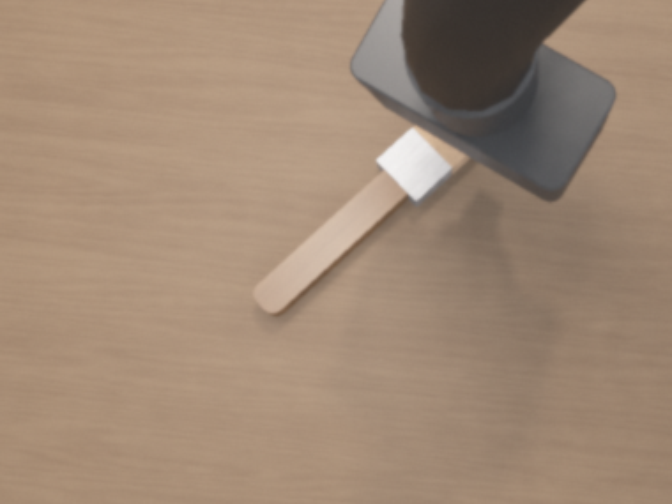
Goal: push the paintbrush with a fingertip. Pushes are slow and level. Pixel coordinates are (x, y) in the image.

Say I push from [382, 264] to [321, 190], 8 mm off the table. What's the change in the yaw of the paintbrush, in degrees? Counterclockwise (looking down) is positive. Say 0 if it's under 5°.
-30
